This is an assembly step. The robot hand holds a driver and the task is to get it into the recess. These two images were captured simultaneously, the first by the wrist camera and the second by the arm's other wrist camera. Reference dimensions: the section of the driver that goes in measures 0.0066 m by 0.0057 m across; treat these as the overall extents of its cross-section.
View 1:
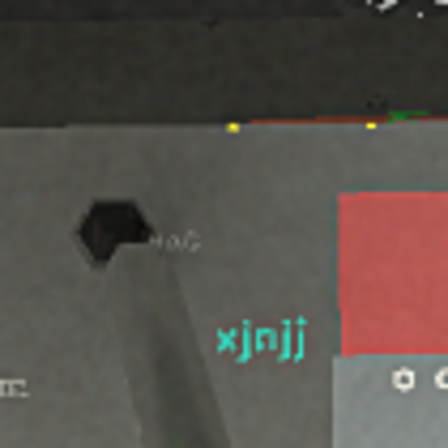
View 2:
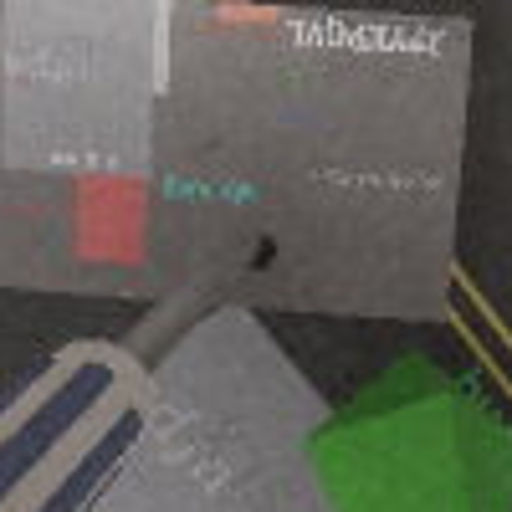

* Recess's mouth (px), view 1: (114, 235)
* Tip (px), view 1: (137, 270)
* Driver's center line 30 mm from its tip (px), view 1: (179, 421)
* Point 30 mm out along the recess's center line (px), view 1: (80, 383)
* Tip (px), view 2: (244, 242)
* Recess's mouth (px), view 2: (257, 253)
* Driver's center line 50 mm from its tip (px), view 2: (142, 349)
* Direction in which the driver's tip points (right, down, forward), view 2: [0.22, -0.28, 0.93]
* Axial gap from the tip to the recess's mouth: 2.3 mm
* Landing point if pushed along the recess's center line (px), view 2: (246, 238)
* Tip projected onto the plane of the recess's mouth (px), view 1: (139, 260)
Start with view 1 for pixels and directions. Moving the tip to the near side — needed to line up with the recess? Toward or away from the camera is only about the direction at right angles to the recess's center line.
Yes
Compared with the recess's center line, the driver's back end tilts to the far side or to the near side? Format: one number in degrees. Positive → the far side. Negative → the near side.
-2.7
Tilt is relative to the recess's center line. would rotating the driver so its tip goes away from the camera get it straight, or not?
no
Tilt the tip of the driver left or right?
Right
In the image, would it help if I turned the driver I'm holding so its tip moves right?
Yes
